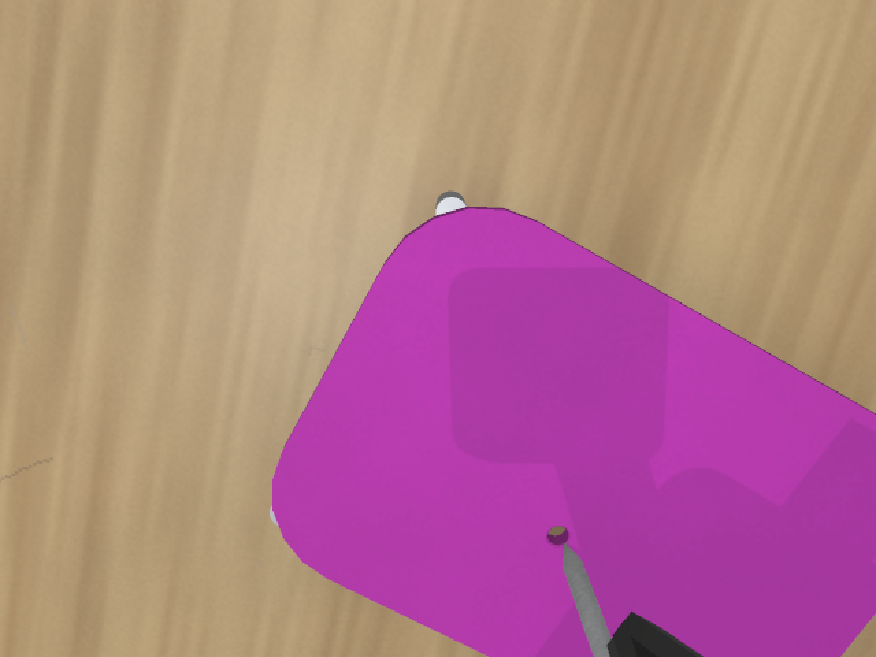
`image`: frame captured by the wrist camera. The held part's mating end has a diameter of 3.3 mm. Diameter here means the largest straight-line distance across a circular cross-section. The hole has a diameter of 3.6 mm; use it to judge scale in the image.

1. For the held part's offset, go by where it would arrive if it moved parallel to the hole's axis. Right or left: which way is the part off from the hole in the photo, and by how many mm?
Right, 0.7 mm
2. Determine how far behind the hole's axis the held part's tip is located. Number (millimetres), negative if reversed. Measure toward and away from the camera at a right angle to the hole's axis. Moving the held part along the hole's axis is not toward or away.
+1.0
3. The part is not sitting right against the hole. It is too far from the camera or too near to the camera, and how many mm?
Too far from the camera, by 1.0 mm.
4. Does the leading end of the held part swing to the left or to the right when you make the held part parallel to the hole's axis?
Right
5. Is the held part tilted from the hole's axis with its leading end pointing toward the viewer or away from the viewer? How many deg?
Toward, 10°
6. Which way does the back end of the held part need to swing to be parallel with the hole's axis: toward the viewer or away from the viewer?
Toward
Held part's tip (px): (565, 544)
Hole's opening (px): (558, 536)
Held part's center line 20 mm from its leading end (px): (597, 634)
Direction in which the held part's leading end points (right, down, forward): [-0.09, -0.41, 0.91]
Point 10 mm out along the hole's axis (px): (567, 568)
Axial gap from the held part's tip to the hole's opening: 1.3 mm
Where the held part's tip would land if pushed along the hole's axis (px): (564, 540)
